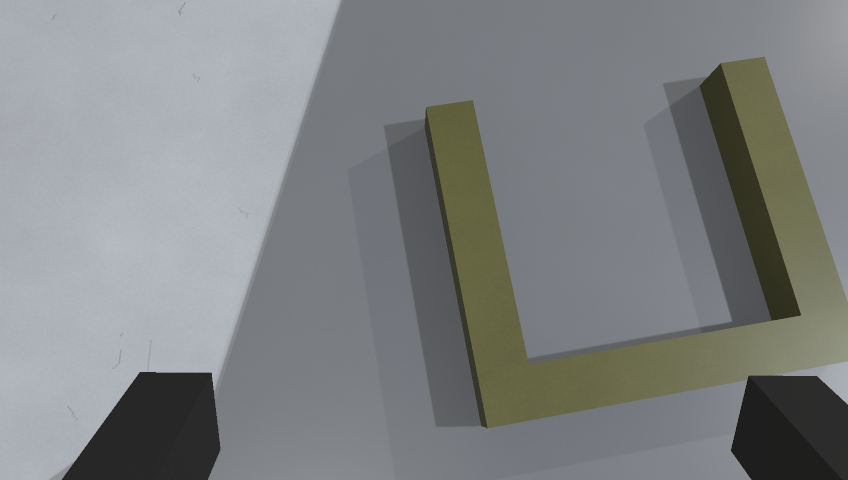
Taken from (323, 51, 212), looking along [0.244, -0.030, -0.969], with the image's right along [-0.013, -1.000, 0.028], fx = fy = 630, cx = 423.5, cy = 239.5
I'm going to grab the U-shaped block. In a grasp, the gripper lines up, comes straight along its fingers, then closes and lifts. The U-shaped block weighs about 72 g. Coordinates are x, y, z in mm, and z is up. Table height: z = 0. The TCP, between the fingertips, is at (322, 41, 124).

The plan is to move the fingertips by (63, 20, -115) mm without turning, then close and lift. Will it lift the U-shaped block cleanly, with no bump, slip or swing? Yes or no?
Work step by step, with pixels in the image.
Open fingertips: (270, 209) and (478, 211)
Their height above the table: 9 mm
Way in: a finger hits the U-shaped block at (501, 236).
Answer: No

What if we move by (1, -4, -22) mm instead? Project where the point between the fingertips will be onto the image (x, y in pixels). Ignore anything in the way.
(486, 398)

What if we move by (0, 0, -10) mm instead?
(472, 405)

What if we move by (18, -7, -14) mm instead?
(509, 290)

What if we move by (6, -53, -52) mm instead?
(690, 370)

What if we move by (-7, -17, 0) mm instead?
(608, 460)

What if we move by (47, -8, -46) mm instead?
(485, 187)
